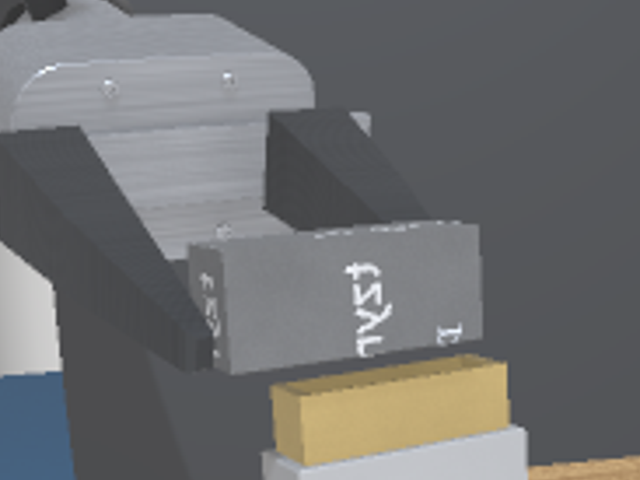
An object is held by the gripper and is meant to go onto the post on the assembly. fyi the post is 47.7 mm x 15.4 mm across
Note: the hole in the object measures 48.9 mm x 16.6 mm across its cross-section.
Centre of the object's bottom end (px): [340, 348]
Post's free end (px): [390, 374]
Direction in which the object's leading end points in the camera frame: [0.04, 0.98, 0.20]
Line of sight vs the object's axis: 79.6°
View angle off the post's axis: 79.2°
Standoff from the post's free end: 7.9 mm
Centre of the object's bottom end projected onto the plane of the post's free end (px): [342, 388]

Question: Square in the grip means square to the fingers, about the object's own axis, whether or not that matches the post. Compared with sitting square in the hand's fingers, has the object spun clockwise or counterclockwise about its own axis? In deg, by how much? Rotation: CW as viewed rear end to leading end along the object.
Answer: 0.0°

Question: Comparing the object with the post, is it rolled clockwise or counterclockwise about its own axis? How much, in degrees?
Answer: 0.0°

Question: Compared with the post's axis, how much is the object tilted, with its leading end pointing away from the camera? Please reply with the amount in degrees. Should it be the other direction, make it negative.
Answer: 0.9

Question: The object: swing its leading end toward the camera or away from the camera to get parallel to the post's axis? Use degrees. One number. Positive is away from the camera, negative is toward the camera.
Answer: -0.9

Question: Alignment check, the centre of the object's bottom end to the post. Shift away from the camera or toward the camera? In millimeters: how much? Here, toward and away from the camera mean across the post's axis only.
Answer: Unclear from this view: somewhere between 1.0 mm toward and 15.0 mm away. I'd look again from closer, or from another side.

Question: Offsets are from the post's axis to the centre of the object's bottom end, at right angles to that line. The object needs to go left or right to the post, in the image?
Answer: Right

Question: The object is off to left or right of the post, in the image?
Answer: Left

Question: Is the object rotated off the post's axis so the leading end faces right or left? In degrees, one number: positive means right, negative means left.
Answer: -0.7
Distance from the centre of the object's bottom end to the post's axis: 15.1 mm
